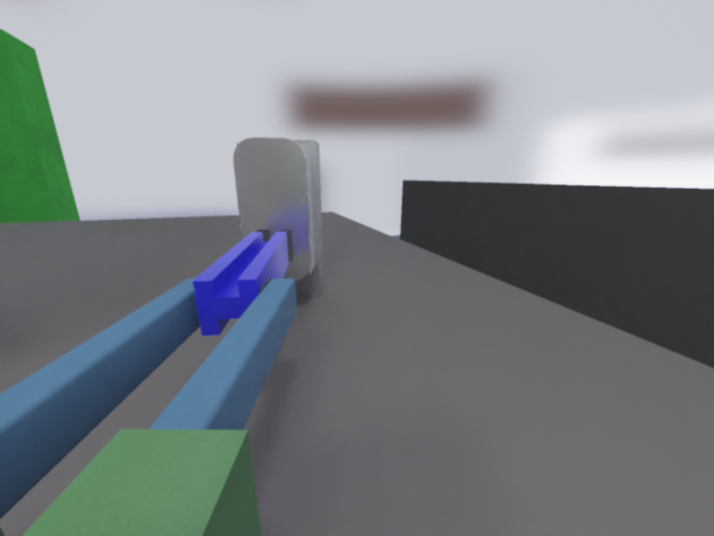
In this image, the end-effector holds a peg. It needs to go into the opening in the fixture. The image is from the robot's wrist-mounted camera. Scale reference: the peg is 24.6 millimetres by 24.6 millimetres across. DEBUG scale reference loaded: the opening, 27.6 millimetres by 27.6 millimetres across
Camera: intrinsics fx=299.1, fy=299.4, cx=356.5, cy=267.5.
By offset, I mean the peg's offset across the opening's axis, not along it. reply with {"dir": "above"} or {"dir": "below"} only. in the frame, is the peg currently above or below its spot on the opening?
{"dir": "above"}

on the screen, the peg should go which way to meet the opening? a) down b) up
a

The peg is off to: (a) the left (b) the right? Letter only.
b

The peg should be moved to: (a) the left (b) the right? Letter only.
a

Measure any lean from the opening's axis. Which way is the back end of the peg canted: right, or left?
It's canted right.

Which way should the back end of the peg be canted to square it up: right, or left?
It should be canted left.

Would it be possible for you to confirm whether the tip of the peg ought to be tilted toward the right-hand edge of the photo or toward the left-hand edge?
It ought to be tilted toward the right-hand edge.
